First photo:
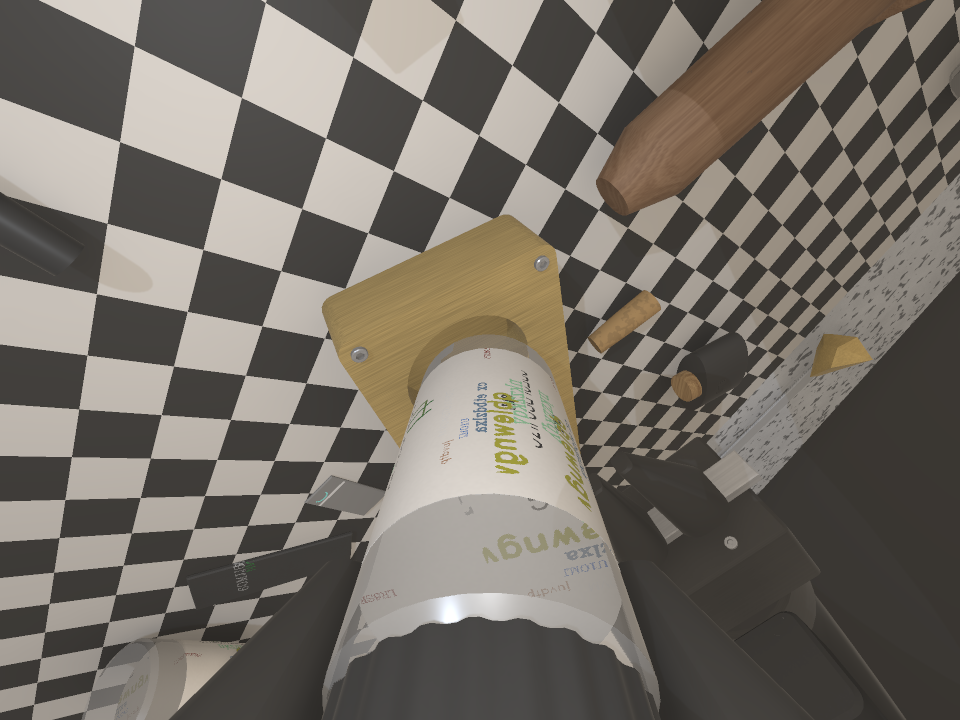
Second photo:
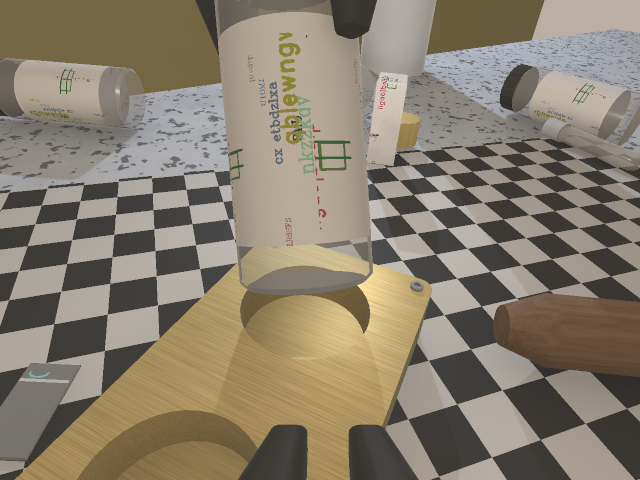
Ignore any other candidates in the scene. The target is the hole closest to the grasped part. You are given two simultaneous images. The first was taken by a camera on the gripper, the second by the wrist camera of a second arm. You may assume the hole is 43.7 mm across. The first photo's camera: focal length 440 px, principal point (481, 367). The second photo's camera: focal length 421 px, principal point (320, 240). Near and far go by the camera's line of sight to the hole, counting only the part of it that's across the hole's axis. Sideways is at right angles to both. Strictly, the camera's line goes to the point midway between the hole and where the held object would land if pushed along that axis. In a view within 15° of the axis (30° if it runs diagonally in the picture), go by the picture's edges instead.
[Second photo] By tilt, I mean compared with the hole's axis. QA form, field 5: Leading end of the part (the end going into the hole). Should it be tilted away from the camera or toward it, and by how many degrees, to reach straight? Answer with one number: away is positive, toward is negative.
31°
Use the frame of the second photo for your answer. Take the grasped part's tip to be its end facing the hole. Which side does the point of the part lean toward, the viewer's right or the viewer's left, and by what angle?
The viewer's right, 7°
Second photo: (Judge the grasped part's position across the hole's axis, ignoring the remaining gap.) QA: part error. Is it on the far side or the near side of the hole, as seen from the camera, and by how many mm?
Near side, 0.7 mm
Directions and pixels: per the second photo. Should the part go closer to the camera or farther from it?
Farther
